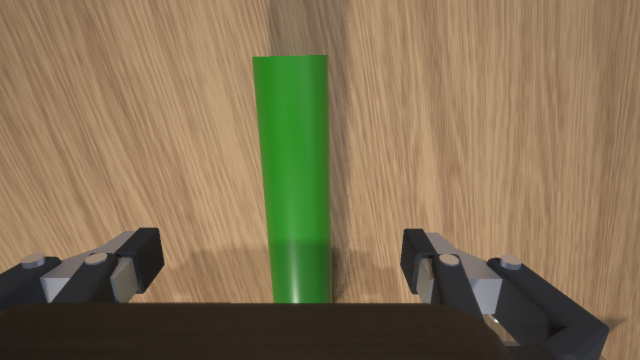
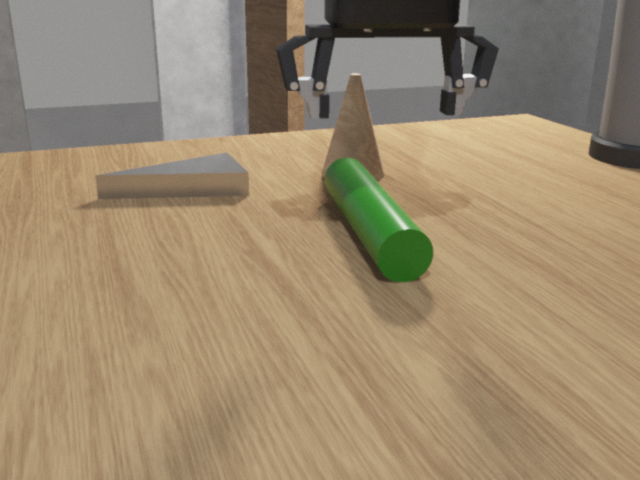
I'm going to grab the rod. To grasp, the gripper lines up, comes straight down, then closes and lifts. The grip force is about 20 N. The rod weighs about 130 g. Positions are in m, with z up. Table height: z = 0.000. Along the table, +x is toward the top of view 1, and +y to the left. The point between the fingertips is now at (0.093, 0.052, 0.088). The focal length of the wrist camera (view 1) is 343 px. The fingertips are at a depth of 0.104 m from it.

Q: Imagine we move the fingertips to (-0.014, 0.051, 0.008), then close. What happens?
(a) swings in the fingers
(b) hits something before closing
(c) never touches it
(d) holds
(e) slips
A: d

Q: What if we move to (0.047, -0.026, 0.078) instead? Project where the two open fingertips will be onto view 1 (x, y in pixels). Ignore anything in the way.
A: (401, 336) and (591, 336)

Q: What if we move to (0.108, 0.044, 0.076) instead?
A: (195, 182) and (420, 184)

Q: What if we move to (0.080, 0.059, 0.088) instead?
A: (145, 281) and (374, 282)
